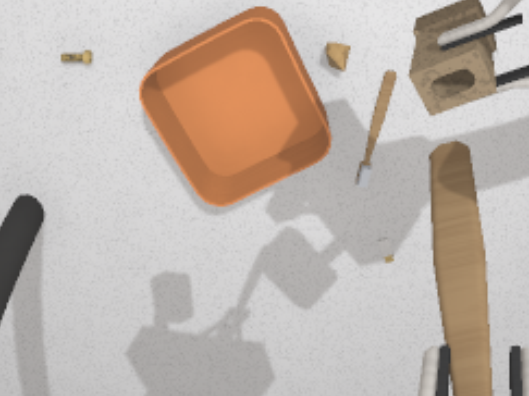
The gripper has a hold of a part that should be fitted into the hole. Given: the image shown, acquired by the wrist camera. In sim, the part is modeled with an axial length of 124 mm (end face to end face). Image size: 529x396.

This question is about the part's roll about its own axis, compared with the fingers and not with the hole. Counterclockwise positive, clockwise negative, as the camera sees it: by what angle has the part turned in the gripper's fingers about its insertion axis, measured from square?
13°

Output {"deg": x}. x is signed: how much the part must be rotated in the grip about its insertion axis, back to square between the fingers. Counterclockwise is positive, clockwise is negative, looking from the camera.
{"deg": -13}

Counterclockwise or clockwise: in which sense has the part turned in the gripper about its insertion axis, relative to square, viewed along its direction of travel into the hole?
Counterclockwise

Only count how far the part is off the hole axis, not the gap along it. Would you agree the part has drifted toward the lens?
No

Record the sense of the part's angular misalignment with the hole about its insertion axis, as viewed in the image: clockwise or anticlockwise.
clockwise

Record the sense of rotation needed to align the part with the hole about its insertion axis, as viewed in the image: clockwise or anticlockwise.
anticlockwise

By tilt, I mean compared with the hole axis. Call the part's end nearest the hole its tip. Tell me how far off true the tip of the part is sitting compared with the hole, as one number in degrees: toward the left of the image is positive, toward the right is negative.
4°

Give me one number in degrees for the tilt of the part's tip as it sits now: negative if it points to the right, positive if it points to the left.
+4°

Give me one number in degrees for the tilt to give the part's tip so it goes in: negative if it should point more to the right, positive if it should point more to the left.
-4°

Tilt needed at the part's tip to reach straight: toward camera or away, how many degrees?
Toward, 2°

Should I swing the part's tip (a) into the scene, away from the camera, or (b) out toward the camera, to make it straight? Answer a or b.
b
